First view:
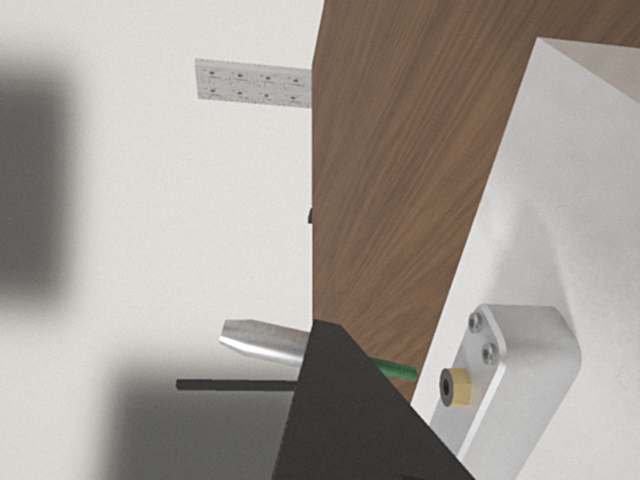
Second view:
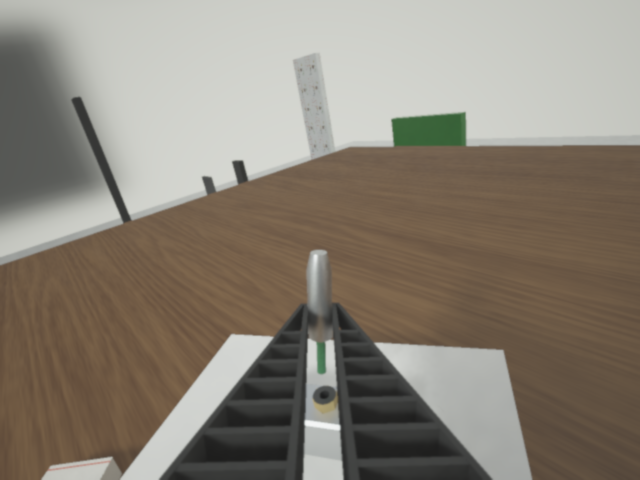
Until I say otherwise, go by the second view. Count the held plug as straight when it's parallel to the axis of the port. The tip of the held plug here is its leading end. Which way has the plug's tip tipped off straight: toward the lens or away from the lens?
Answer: Toward the lens, by 5°.
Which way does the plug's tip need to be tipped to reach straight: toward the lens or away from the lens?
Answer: Away from the lens, by 5°.
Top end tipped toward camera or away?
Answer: away
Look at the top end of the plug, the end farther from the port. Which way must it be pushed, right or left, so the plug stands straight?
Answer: Left
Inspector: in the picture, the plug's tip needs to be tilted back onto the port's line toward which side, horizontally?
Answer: Right
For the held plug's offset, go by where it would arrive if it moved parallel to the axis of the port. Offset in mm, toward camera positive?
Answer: -5.8 mm
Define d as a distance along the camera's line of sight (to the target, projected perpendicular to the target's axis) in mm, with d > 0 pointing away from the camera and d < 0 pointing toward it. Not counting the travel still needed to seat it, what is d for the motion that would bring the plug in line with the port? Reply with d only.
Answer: -5.8
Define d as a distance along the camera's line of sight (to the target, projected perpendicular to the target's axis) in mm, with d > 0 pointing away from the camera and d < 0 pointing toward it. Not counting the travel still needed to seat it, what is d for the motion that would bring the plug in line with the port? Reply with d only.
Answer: -5.8
